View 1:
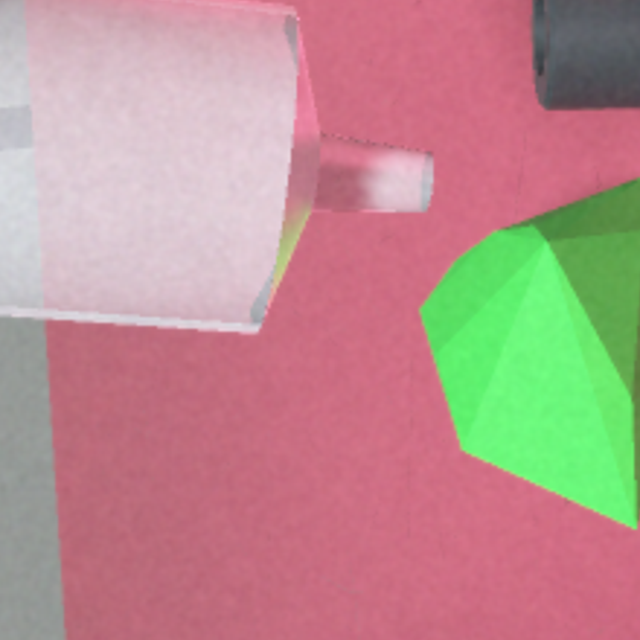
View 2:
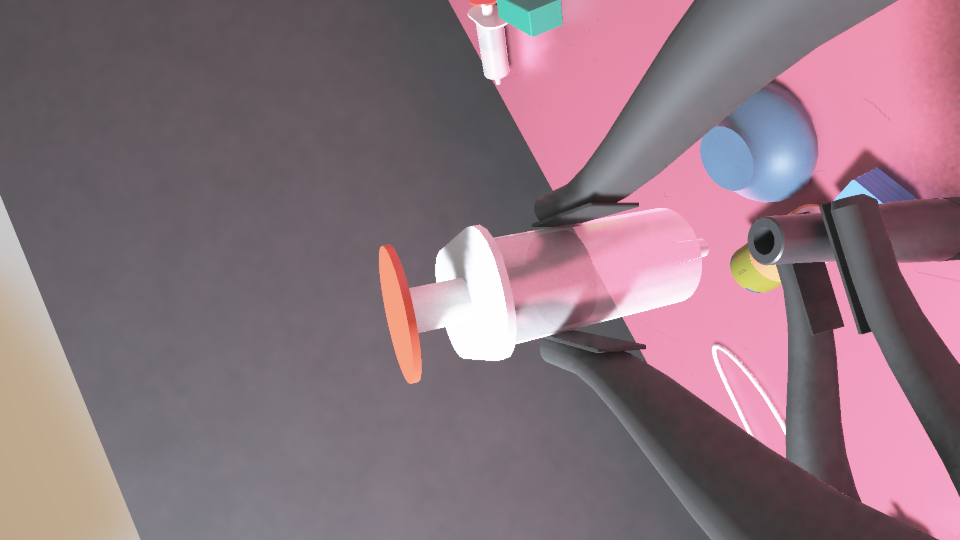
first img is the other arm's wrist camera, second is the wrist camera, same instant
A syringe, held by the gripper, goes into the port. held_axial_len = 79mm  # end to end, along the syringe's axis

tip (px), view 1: (426, 182)
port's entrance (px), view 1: (539, 33)
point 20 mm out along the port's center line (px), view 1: (267, 35)
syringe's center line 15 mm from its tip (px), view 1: (222, 162)
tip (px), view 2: (702, 247)
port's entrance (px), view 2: (763, 240)
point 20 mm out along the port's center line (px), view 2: (686, 245)
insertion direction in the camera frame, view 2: [0.98, -0.07, 0.18]
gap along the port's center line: 8.4 mm
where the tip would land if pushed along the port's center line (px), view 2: (731, 245)
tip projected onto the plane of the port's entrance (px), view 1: (539, 180)

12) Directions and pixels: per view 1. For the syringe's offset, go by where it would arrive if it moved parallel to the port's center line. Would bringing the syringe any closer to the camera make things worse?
No

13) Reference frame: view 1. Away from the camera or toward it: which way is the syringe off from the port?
away

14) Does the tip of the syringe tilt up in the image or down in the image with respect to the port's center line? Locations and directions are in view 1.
down

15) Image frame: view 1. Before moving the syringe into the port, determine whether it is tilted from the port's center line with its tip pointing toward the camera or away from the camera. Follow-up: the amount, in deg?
8° away

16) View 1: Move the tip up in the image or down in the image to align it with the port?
up

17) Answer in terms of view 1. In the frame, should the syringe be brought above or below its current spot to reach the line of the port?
Above

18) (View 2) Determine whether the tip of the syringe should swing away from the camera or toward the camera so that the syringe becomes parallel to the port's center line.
toward

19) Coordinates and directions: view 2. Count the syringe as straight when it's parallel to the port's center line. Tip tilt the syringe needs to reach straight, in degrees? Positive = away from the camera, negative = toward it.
-8°
